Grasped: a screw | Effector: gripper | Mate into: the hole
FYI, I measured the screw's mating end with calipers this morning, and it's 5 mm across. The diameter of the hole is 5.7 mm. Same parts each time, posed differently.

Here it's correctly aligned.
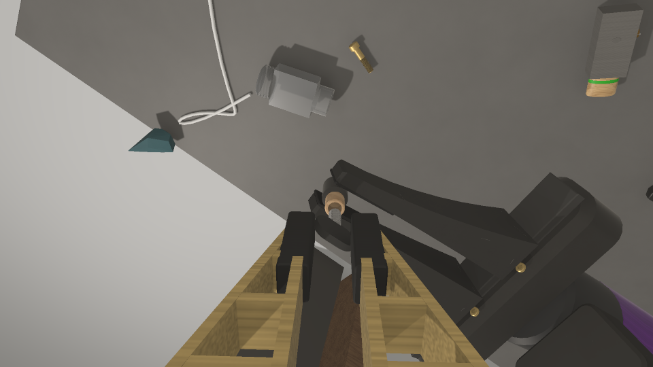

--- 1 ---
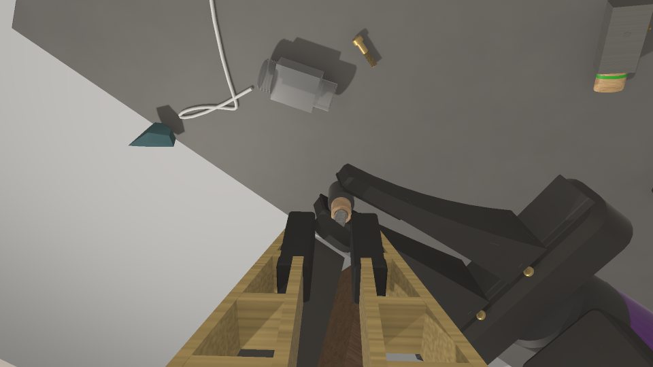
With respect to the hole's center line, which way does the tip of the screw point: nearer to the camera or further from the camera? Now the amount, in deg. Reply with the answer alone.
Further, 4°
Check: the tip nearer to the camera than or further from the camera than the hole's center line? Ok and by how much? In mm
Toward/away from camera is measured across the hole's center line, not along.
Nearer, 0.1 mm
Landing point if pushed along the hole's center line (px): (341, 214)
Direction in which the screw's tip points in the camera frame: [0.18, -0.34, 0.92]

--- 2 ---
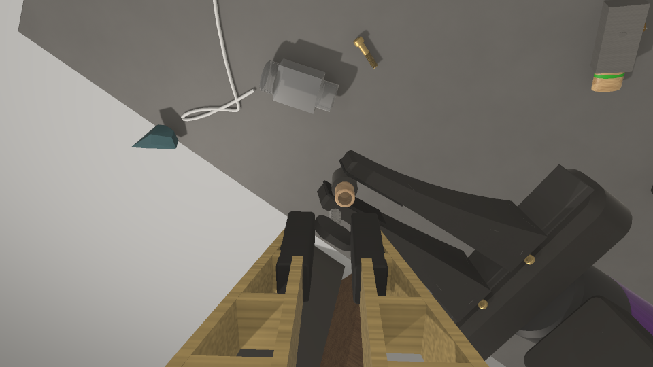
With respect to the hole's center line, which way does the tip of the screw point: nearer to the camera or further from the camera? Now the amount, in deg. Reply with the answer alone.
0°
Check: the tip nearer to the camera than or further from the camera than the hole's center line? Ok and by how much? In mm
Further, 4.1 mm
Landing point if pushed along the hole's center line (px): (334, 207)
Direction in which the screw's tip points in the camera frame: [0.02, -0.38, 0.93]

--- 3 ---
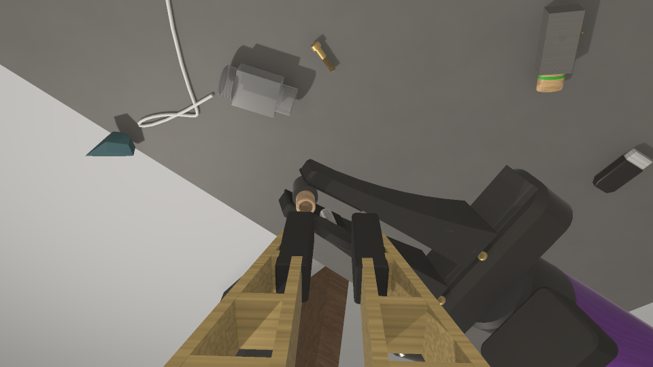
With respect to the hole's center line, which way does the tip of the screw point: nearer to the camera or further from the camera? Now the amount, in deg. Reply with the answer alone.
Nearer, 1°
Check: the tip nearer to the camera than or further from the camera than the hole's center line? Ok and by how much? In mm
Nearer, 0.9 mm
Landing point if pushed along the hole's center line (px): (324, 203)
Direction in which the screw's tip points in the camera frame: [-0.19, -0.38, 0.90]

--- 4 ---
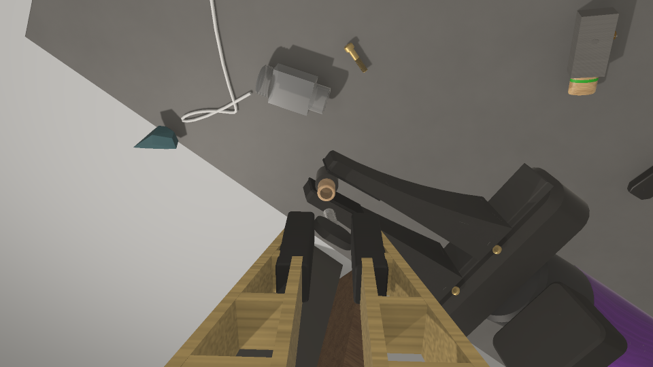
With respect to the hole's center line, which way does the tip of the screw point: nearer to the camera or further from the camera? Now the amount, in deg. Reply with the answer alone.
0°
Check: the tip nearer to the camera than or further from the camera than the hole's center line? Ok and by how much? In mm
Nearer, 2.9 mm
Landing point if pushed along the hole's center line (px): (329, 187)
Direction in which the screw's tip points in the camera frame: [-0.12, -0.38, 0.92]

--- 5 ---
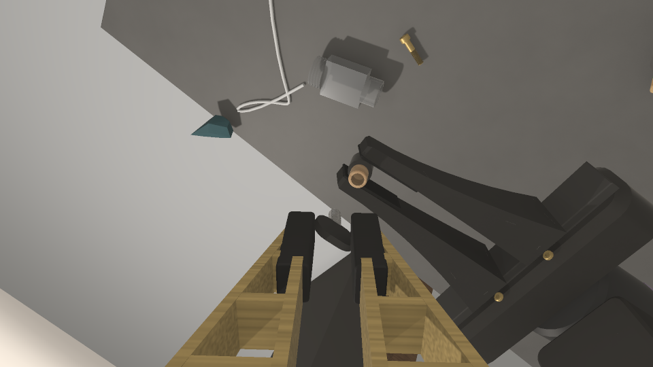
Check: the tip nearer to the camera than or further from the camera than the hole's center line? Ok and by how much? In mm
Further, 8.3 mm
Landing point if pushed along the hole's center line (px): (342, 192)
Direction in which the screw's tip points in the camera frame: [0.02, -0.38, 0.93]

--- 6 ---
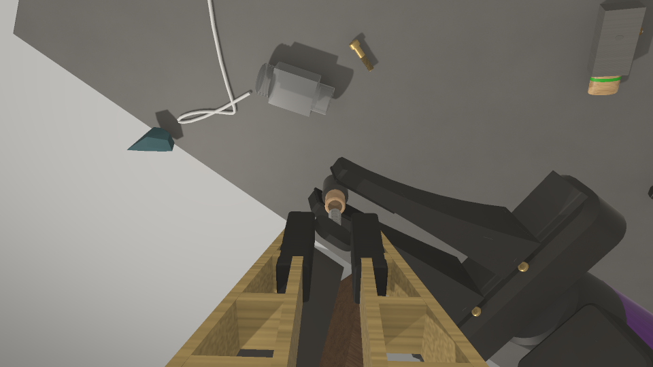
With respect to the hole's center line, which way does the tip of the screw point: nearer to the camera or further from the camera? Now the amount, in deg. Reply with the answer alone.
0°
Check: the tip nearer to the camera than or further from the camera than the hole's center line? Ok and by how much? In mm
Further, 1.9 mm
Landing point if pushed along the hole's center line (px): (334, 210)
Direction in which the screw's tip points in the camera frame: [0.02, -0.38, 0.93]

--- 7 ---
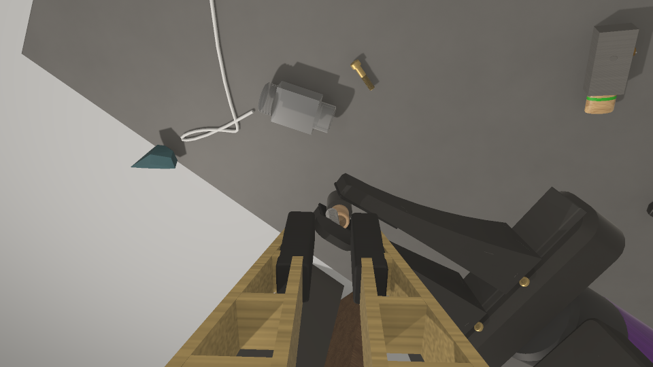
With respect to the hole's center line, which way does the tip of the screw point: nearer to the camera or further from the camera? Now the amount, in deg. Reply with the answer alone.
Nearer, 3°
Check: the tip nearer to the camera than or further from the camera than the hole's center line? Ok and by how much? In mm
Nearer, 5.5 mm
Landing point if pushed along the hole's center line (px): (331, 209)
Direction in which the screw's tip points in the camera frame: [-0.05, -0.39, 0.92]
